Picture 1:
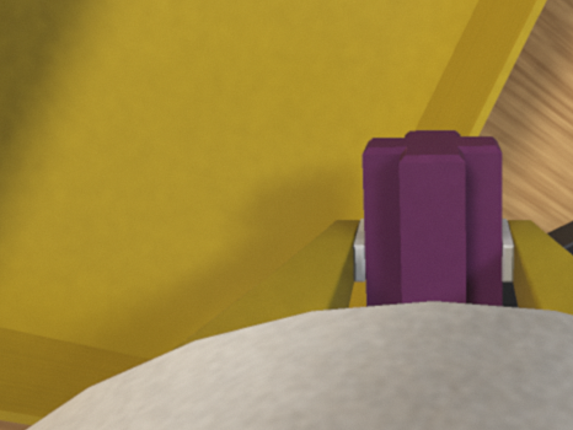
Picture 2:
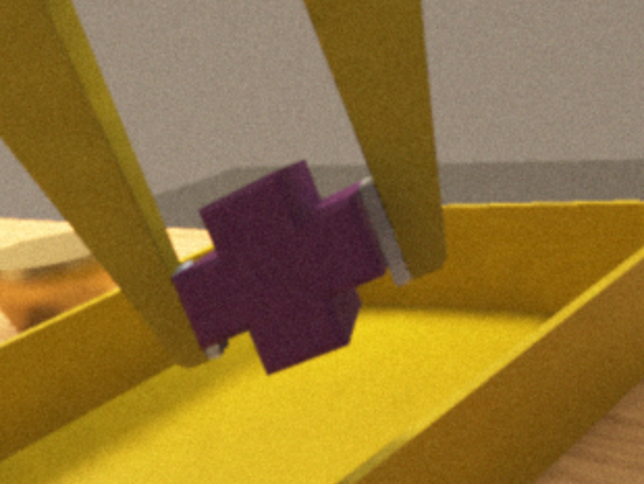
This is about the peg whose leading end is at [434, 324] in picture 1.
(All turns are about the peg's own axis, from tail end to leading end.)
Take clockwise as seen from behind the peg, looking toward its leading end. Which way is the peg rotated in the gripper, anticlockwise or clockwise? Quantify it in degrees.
0 deg
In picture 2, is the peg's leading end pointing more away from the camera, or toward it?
Toward
